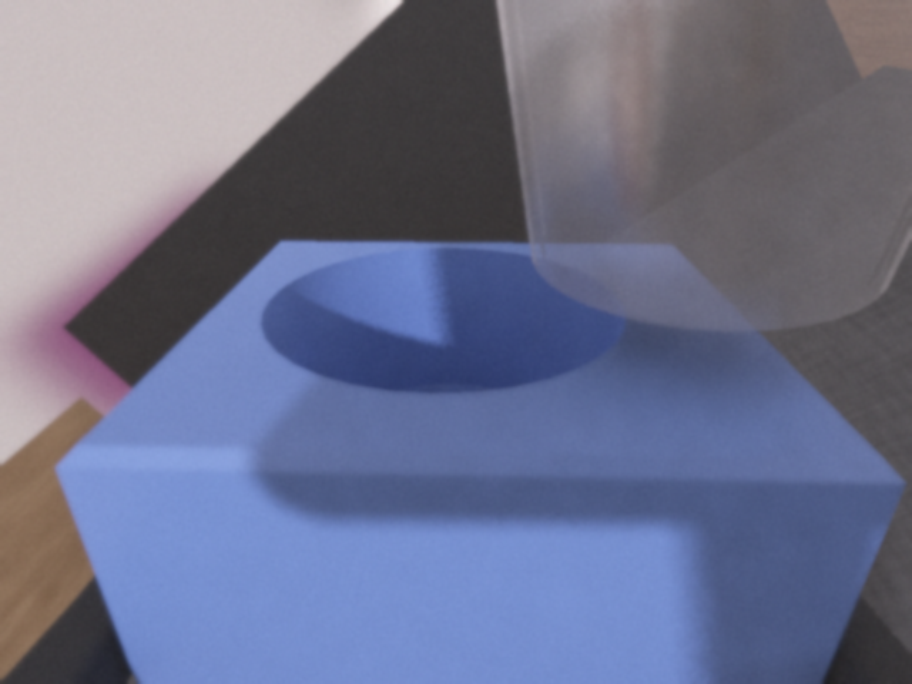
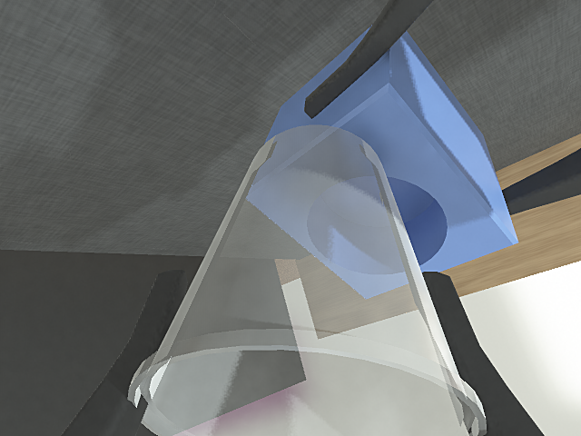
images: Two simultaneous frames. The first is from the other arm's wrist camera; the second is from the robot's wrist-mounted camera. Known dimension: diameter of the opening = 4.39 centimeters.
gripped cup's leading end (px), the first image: (695, 250)
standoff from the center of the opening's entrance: 7.7 mm
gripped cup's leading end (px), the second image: (315, 185)
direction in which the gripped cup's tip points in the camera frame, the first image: [0.08, 0.86, 0.51]
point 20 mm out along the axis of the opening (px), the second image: (371, 280)
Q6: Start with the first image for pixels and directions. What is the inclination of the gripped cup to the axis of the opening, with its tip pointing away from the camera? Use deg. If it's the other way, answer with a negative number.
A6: 5
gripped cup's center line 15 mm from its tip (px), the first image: (714, 110)
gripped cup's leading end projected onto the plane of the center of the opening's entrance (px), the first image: (683, 312)
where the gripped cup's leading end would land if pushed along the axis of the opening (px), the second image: (319, 168)
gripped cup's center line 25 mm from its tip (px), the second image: (311, 253)
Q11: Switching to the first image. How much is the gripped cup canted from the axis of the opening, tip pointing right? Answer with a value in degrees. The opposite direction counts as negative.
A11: 3
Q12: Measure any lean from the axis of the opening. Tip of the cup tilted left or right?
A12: Right
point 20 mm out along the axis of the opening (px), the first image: (442, 132)
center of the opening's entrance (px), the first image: (444, 301)
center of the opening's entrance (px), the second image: (374, 231)
